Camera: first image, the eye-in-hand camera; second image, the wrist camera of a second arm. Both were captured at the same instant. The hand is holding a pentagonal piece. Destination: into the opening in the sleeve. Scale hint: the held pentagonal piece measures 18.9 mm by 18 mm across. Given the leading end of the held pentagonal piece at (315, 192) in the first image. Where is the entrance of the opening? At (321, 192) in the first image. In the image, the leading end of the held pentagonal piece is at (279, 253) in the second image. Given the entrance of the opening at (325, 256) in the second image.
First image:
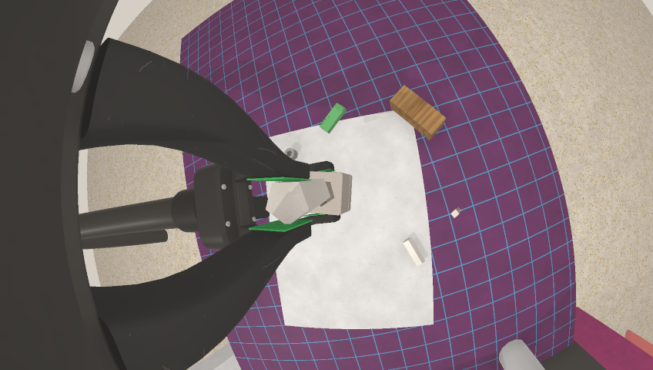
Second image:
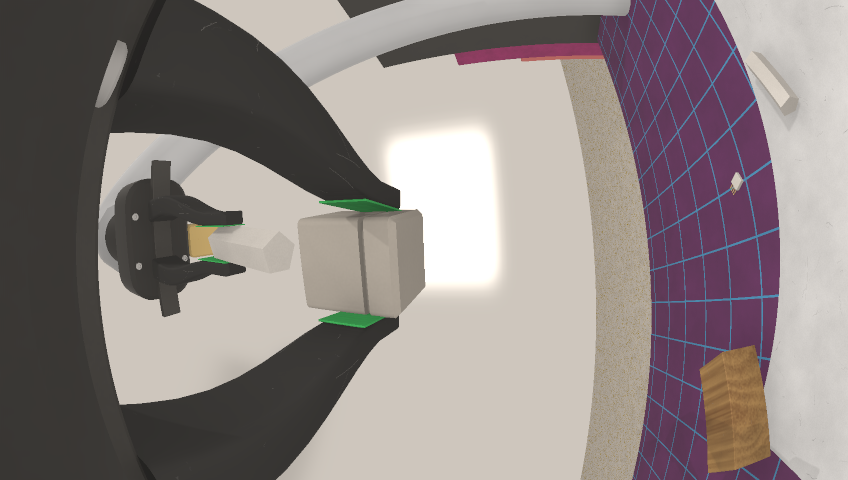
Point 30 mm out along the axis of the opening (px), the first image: (305, 193)
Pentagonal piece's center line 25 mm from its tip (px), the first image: (304, 195)
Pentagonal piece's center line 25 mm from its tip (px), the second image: (248, 247)
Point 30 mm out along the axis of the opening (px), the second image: (268, 253)
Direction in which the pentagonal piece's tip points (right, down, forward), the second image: [0.91, 0.09, -0.40]
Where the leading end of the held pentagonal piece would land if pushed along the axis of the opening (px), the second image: (333, 256)
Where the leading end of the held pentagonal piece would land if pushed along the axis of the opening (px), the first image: (329, 191)
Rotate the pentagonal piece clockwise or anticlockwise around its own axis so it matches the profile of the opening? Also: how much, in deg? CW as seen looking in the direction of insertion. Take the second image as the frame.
4.3 deg clockwise
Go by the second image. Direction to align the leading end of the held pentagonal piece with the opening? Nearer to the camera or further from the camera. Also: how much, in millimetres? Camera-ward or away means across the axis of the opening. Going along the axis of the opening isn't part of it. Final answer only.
5.9 mm nearer
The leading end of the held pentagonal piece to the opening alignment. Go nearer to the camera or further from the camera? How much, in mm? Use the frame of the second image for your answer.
5.9 mm nearer
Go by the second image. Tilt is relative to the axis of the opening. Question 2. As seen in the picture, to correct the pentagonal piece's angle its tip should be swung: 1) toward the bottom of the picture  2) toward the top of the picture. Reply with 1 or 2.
2
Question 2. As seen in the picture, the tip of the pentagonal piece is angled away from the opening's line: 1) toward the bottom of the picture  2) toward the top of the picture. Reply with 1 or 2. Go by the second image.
1
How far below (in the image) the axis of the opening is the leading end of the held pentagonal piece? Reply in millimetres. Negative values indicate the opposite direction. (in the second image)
-0.1
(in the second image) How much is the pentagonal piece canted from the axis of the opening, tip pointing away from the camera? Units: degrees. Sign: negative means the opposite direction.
-6.8
